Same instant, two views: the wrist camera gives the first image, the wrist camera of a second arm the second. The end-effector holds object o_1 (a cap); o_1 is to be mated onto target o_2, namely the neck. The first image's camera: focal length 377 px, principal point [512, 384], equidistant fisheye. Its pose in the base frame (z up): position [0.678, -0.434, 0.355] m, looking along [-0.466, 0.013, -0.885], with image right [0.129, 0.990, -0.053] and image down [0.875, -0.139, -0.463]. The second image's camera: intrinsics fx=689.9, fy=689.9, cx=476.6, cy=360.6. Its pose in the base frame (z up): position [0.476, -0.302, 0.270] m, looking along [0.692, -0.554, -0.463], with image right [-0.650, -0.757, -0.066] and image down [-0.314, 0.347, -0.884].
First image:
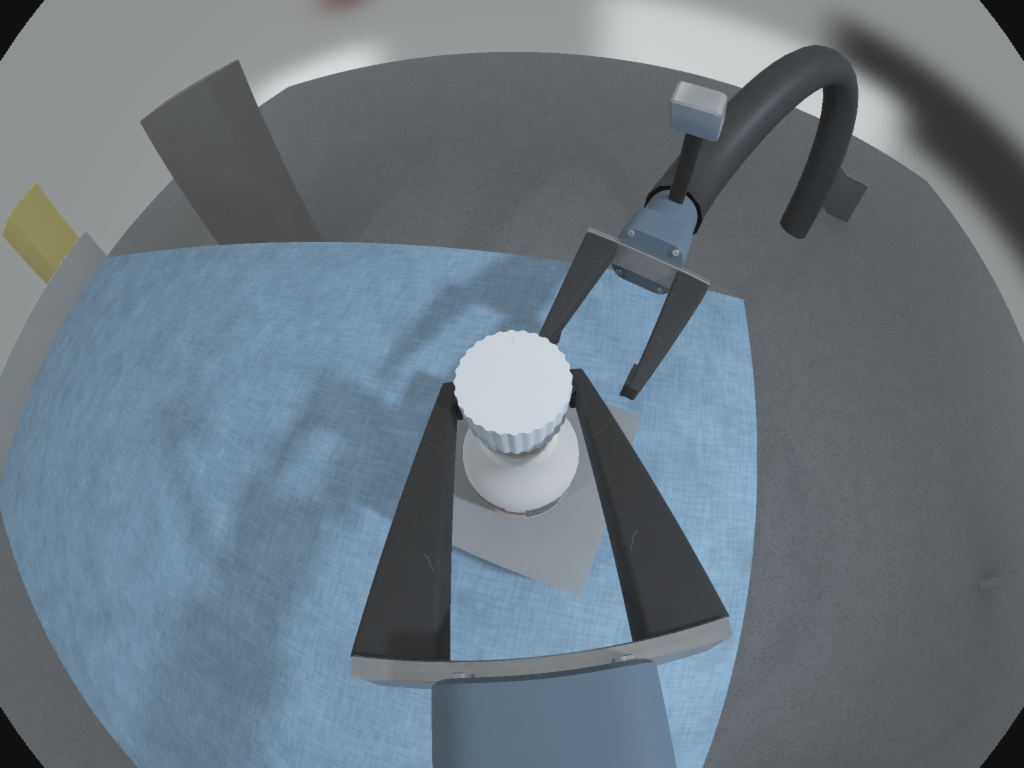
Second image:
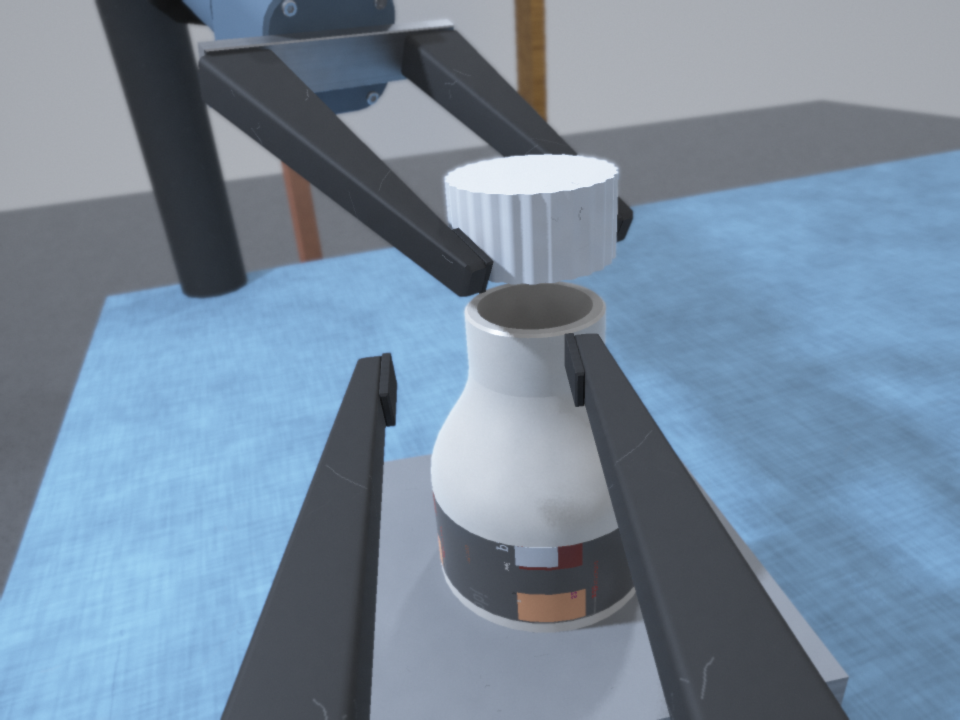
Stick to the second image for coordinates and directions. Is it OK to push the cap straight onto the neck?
Yes. It's lined up and straight, so guide it straight on.
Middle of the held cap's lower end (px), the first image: [515, 403]
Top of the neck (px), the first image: [516, 416]
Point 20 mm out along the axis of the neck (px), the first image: [514, 398]
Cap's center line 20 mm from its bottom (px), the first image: [513, 382]
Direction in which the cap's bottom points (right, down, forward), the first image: [0.05, 0.46, 0.88]
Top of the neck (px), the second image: [534, 304]
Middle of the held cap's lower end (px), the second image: [532, 254]
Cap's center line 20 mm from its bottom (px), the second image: [530, 182]
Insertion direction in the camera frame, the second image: [0.07, 0.88, 0.46]
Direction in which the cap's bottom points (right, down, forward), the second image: [0.07, 0.88, 0.46]
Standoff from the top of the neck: 15.3 mm
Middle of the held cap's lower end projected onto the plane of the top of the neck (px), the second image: [534, 304]
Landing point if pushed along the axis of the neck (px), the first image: [516, 417]
